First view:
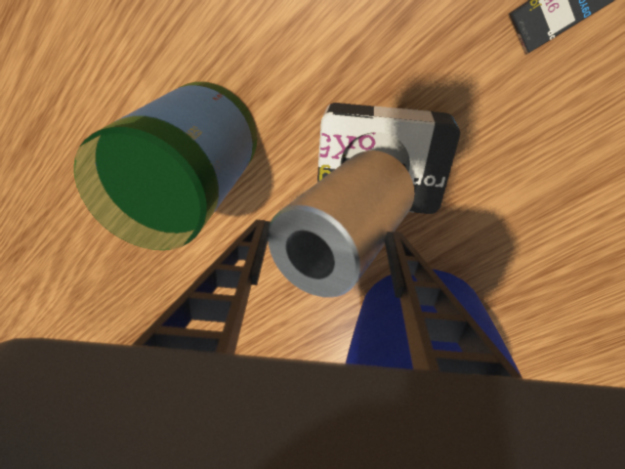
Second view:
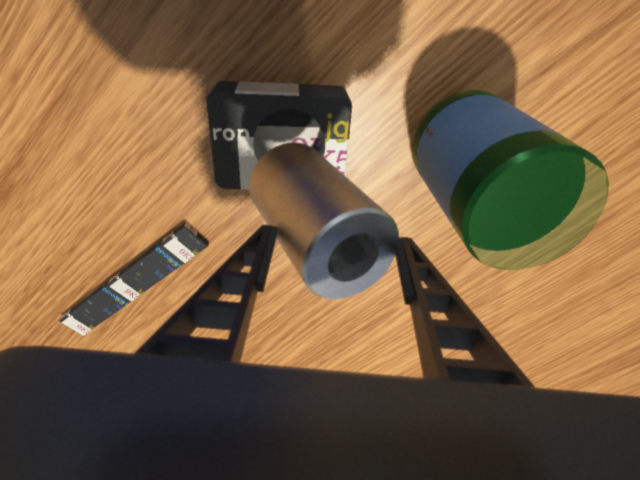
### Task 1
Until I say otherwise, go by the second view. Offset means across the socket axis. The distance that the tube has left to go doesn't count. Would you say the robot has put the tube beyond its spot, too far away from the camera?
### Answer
Yes
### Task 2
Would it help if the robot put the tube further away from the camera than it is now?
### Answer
No
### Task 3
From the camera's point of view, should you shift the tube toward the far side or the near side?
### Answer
The near side
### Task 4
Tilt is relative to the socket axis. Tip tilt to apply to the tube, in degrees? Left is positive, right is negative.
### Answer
-21°
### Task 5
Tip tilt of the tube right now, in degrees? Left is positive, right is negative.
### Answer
+21°
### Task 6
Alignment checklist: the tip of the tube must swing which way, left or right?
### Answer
right
